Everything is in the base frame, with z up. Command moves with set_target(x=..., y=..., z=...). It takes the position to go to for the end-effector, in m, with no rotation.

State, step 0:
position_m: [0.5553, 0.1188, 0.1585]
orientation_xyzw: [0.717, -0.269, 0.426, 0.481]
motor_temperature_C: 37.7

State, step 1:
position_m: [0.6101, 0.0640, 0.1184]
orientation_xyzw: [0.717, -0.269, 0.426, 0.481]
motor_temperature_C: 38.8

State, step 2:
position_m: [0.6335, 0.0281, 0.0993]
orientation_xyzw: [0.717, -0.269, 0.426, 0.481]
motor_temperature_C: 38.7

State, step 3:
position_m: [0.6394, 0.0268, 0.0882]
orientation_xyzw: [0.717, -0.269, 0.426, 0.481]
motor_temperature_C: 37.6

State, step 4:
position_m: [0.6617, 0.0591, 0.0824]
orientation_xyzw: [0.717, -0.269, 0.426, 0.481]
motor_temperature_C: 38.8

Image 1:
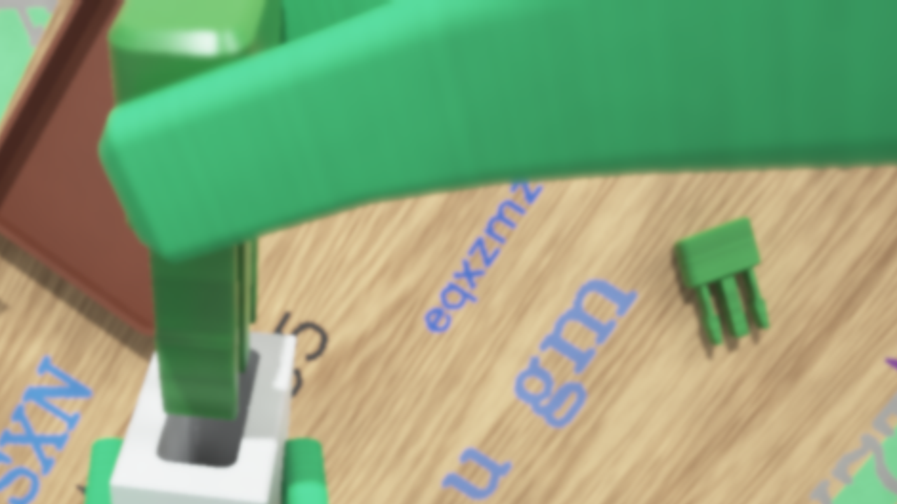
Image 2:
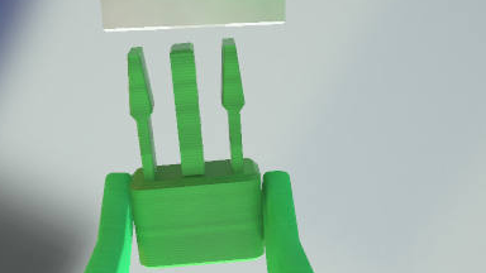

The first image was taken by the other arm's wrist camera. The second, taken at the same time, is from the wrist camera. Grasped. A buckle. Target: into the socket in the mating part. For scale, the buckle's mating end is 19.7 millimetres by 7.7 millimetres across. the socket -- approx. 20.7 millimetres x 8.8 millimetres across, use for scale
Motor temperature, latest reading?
38.8 C
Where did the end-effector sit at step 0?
[0.5553, 0.1188, 0.1585]
